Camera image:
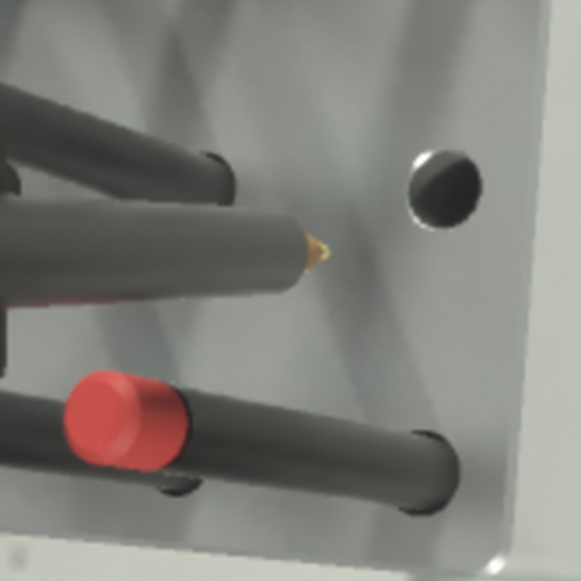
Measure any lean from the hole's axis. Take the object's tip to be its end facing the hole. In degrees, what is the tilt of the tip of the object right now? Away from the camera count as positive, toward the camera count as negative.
+13°
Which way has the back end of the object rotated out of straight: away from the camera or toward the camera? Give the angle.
Toward the camera, 13°
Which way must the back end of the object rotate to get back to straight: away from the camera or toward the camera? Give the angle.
Away from the camera, 13°
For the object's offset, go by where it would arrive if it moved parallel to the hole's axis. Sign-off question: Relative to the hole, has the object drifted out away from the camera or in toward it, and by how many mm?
In toward the camera, 5.5 mm
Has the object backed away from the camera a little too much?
No
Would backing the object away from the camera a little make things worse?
No
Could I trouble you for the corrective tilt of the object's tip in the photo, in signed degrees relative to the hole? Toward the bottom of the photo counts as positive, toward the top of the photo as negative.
+5°
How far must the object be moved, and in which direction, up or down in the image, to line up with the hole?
10.6 mm up
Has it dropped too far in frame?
Yes
